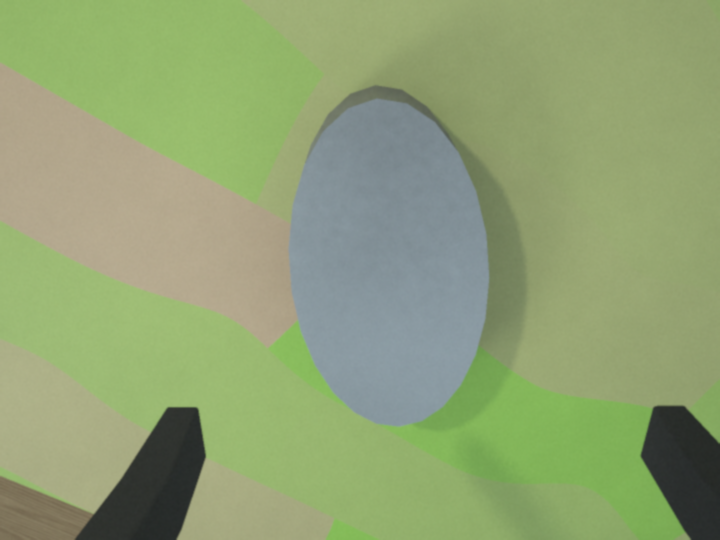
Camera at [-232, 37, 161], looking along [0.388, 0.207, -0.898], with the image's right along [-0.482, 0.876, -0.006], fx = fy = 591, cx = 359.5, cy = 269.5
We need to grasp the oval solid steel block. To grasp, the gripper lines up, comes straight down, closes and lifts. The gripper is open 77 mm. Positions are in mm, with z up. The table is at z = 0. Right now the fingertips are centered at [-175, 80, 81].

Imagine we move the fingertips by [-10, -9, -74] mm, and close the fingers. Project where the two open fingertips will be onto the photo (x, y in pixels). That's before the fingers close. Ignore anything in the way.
[249, 213] and [528, 211]

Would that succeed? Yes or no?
Yes

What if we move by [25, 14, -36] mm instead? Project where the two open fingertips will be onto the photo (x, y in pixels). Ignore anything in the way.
[251, 424] and [561, 423]

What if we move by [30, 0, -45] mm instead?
[201, 392] and [494, 391]

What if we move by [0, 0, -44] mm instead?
[247, 308] and [567, 307]

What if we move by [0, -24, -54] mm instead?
[167, 247] and [478, 246]

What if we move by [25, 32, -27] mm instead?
[313, 474] and [632, 474]
